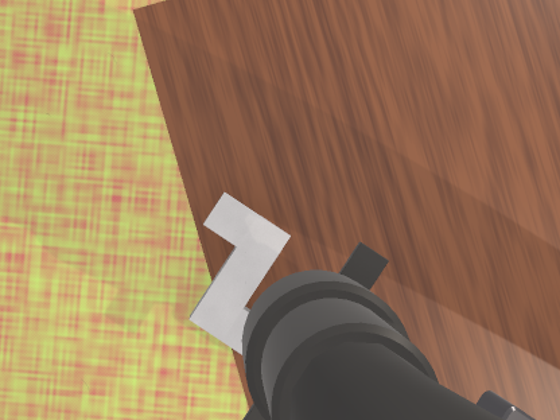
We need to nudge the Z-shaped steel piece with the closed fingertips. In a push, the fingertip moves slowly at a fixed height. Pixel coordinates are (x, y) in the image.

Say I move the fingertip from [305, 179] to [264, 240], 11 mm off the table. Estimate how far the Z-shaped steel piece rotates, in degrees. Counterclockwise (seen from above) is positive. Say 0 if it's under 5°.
0
